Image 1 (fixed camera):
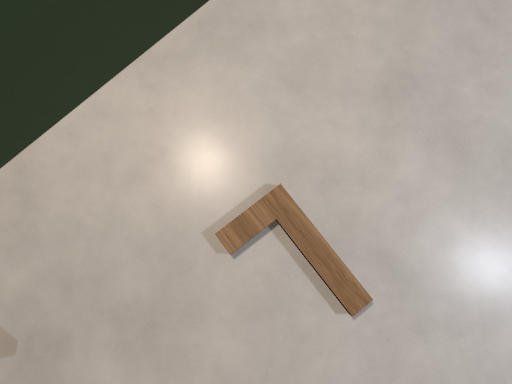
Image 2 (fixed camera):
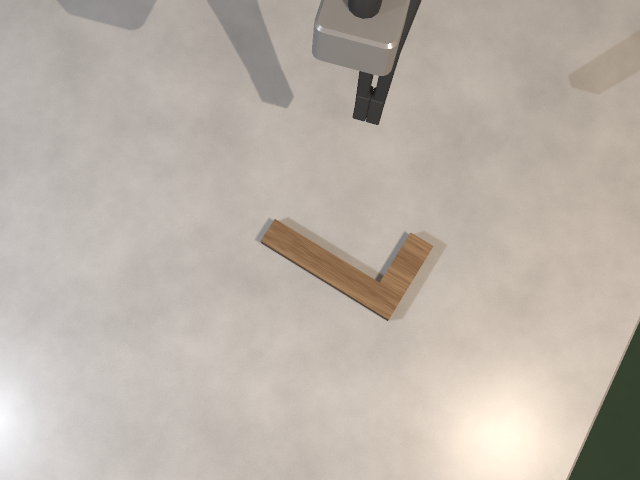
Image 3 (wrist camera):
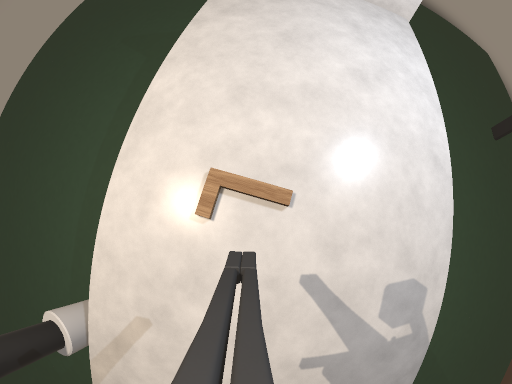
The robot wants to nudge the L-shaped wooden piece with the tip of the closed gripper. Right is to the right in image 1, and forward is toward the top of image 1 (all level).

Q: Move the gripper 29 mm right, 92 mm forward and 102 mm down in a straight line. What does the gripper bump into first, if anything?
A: Nothing
